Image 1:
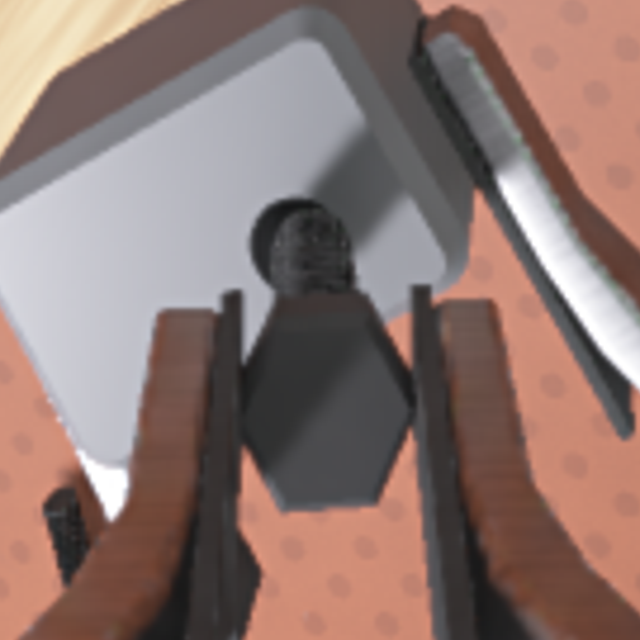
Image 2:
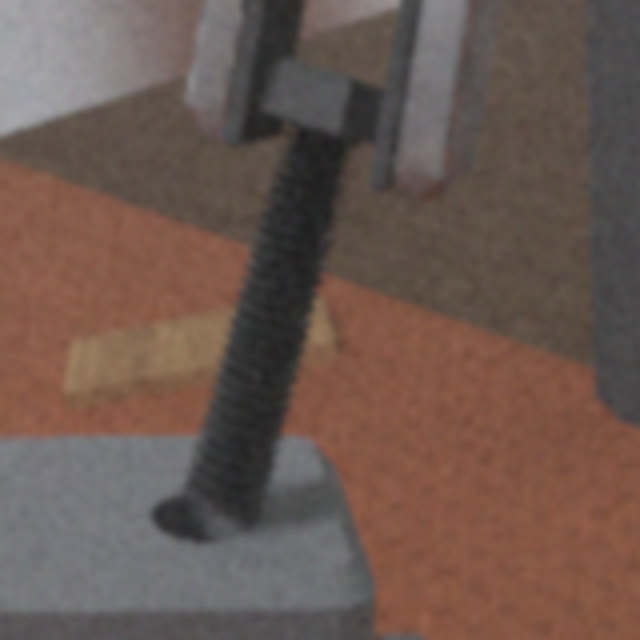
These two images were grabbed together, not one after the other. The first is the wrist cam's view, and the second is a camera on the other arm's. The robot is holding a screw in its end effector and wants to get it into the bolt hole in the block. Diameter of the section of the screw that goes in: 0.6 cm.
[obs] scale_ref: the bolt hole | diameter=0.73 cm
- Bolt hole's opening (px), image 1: (297, 247)
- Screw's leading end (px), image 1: (312, 251)
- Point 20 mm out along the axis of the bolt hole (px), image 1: (245, 439)
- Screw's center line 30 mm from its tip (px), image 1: (325, 412)
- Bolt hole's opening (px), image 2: (203, 516)
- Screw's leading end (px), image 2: (221, 504)
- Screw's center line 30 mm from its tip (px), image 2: (336, 78)
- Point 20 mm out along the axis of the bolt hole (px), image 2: (204, 223)
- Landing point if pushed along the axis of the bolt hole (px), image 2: (221, 518)
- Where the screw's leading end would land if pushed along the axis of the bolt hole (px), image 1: (314, 243)
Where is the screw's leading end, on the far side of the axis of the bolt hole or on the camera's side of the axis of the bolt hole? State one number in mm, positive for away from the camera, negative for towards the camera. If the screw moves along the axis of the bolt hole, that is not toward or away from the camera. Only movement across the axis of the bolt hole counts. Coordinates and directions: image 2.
-0.3
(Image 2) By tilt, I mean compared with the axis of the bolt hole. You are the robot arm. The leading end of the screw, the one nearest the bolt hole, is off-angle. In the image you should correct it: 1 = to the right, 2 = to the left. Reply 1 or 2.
1
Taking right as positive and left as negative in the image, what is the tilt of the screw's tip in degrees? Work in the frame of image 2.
-16.2°
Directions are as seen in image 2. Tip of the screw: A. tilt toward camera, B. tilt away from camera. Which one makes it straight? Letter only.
B
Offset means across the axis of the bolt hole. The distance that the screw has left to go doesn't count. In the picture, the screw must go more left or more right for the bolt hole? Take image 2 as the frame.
More left
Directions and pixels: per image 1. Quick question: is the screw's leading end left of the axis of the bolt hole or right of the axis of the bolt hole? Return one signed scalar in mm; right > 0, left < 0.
1.1
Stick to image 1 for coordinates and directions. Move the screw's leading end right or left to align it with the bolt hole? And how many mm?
Left, 1.1 mm
